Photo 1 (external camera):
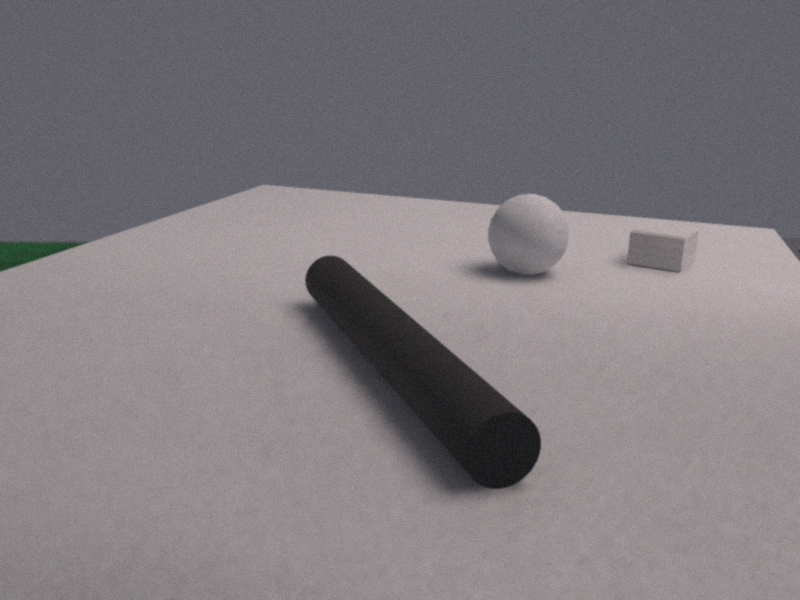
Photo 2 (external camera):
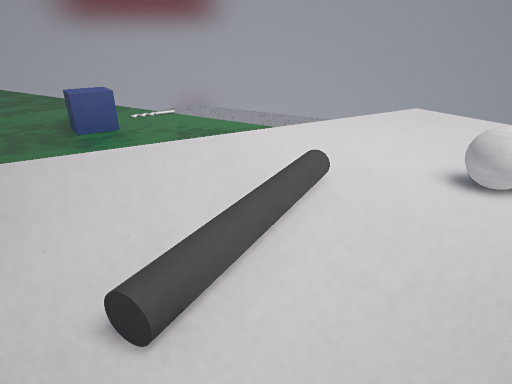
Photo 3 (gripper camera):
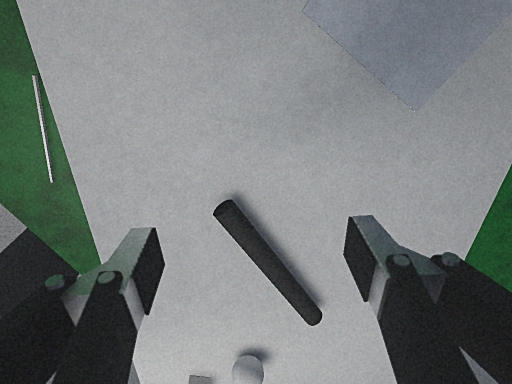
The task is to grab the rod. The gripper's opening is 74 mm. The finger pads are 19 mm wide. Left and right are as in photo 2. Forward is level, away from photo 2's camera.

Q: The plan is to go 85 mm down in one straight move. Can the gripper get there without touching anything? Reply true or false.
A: true
